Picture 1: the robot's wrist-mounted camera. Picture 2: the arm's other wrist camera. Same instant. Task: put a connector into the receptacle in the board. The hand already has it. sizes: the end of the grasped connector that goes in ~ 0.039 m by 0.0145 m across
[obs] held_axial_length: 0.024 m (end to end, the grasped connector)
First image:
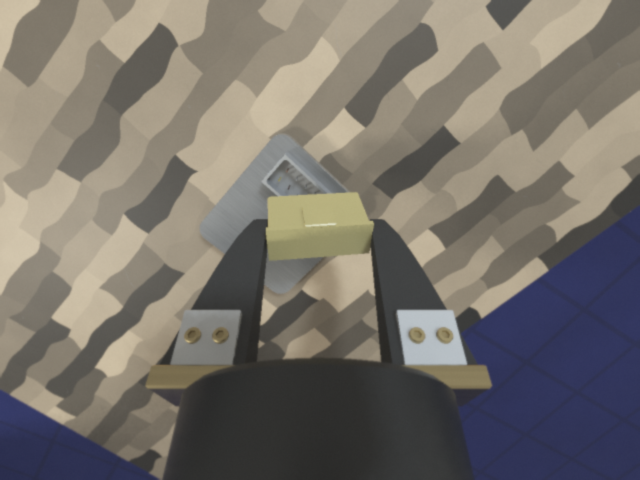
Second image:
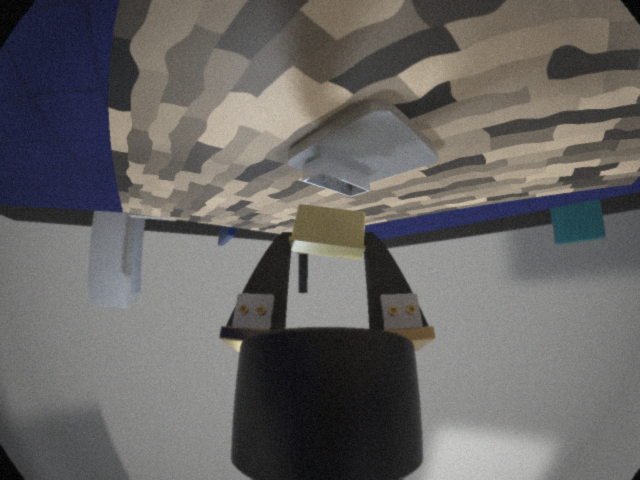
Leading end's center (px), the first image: (313, 208)
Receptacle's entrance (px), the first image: (305, 197)
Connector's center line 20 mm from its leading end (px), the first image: (319, 236)
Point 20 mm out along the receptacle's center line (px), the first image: (304, 209)
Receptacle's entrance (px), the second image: (338, 185)
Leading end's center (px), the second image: (331, 214)
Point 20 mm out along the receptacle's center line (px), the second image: (338, 217)
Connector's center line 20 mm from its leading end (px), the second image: (327, 244)
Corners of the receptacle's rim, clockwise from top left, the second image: (305, 181), (322, 173), (367, 190), (350, 196)
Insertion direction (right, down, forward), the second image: [0.00, -0.99, 0.12]
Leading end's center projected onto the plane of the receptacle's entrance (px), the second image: (331, 185)
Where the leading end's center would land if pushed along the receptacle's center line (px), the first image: (314, 197)

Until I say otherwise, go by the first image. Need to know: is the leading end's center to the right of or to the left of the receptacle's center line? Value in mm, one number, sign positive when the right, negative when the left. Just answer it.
4.0

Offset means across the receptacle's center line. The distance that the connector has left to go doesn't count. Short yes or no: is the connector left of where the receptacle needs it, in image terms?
No

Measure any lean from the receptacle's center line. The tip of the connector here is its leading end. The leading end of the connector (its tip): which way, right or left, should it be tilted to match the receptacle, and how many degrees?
Right, 7°

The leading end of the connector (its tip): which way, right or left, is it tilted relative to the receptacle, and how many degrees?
Left, 7°

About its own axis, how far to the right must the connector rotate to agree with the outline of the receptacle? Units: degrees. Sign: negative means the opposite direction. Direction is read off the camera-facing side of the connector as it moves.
43

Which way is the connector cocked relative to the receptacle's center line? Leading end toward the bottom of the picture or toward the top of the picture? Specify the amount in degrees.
Up, 18°

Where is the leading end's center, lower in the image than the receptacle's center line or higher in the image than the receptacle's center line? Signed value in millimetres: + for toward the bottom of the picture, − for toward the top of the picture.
0.0

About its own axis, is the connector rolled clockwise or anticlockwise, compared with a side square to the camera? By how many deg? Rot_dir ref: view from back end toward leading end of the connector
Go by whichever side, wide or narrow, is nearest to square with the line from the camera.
Clockwise, 10°

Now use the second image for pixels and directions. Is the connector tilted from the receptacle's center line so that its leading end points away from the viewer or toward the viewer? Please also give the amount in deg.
Away, 19°

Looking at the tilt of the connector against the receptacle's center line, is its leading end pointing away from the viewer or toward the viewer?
Away
